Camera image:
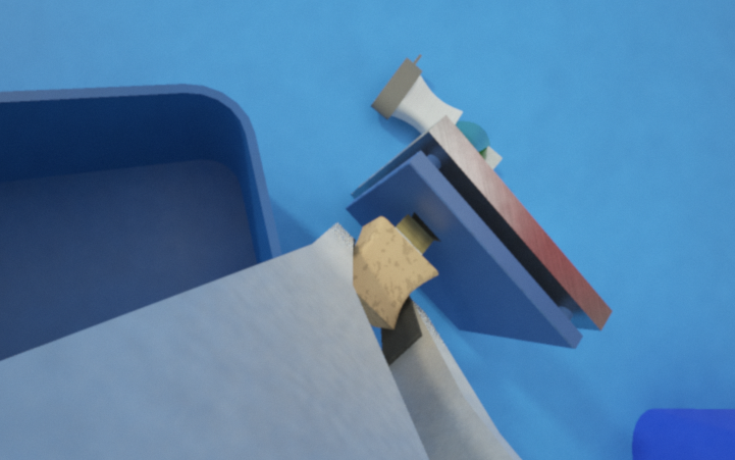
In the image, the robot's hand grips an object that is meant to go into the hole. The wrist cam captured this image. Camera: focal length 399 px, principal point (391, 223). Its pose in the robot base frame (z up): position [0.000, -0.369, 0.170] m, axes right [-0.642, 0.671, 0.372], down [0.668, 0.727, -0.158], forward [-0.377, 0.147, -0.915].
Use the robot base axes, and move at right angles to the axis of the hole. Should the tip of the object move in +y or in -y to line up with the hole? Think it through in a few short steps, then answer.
Move right ≈ 1.4 mm, along [0.00, 0.97, 0.22]
Move away from the camera ≈ 1.5 mm, along [0.00, 0.22, -0.97]
y: 1.4 × 0.97 + 1.5 × 0.22 = 1.7 mm
So: +y
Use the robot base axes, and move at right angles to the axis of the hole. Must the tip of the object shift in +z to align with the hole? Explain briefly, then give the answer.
Move right ≈ 1.4 mm, along [0.00, 0.97, 0.22]
Move away from the camera ≈ 1.5 mm, along [0.00, 0.22, -0.97]
z: 1.4 × 0.22 + 1.5 × -0.97 = -1.1 mm
So: No
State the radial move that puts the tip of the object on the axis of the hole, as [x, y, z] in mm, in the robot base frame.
[0.0, 1.7, -1.1]
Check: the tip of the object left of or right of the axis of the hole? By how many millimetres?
1.4 mm left
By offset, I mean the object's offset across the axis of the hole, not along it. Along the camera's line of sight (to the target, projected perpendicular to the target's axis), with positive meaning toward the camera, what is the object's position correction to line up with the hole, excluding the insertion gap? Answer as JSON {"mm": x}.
{"mm": -1.5}
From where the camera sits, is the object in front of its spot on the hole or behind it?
in front
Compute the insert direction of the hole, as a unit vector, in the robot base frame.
[-1.00, 0.00, 0.00]
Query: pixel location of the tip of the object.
(417, 228)
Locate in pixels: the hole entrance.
(423, 228)
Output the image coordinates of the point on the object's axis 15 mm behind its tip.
(387, 261)
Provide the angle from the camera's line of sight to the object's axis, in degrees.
66
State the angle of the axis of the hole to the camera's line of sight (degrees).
65
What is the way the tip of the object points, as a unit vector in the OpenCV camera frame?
[0.63, -0.68, 0.37]
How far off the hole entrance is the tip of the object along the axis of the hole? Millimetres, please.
2.0 mm
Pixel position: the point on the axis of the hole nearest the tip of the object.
(419, 232)
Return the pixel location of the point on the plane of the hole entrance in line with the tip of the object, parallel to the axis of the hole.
(421, 224)
